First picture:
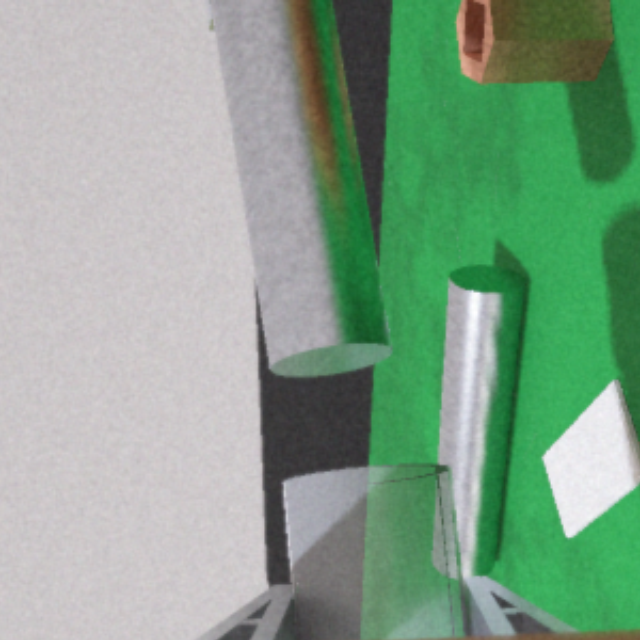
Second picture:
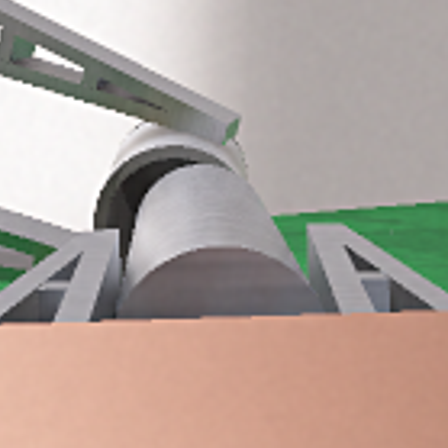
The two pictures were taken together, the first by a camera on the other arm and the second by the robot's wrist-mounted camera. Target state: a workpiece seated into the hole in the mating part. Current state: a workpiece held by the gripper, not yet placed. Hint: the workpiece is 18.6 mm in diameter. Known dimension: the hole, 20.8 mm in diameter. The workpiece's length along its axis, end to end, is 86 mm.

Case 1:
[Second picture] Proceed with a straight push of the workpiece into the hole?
No. Swing the workpiece's tail end 4 degrees toward the bottom of the picture, pivoting on its tip. Shift the workpiece 4.3 mm to the left and 2.7 mm toward the bottom of the picture. Then slide it straight in.
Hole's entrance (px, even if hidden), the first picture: [367, 476]
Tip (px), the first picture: [331, 360]
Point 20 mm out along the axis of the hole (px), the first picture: [355, 342]
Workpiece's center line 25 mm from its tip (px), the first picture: [305, 202]
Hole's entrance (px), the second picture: [174, 225]
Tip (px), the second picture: [202, 230]
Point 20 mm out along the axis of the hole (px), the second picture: [171, 252]
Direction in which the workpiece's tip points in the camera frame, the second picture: [-0.09, -0.06, 0.99]
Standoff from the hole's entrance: 18.3 mm
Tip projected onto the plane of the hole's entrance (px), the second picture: [202, 207]
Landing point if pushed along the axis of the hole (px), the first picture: [342, 480]
